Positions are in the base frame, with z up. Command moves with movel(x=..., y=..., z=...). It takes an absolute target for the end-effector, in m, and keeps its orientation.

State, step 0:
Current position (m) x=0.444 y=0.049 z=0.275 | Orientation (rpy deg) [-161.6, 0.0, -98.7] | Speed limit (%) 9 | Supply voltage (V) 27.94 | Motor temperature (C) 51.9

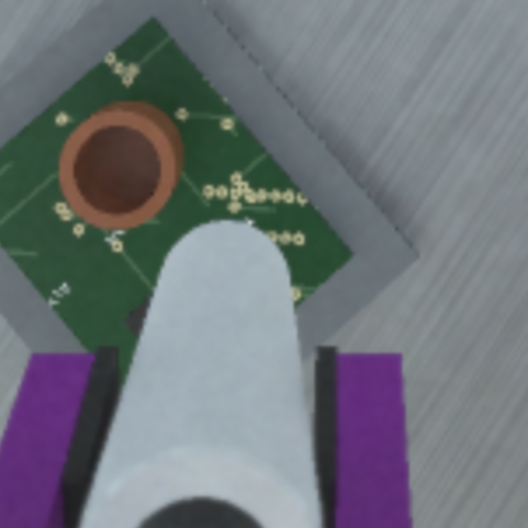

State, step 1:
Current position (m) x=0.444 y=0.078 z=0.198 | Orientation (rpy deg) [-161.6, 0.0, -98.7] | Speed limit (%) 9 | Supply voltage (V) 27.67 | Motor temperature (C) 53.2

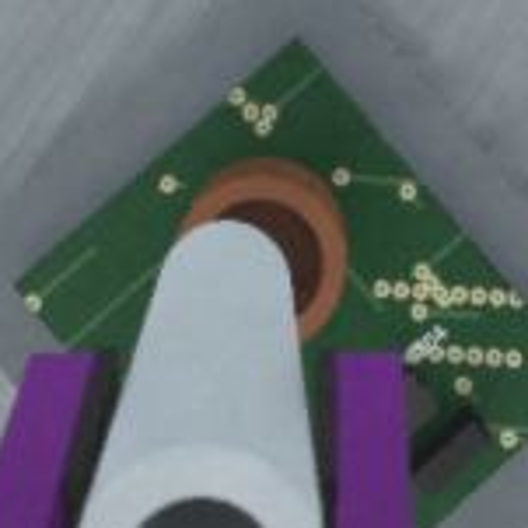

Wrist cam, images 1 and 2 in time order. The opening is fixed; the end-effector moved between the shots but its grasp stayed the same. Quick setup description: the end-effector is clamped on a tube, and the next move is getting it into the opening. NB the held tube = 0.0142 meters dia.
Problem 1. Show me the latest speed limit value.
9%
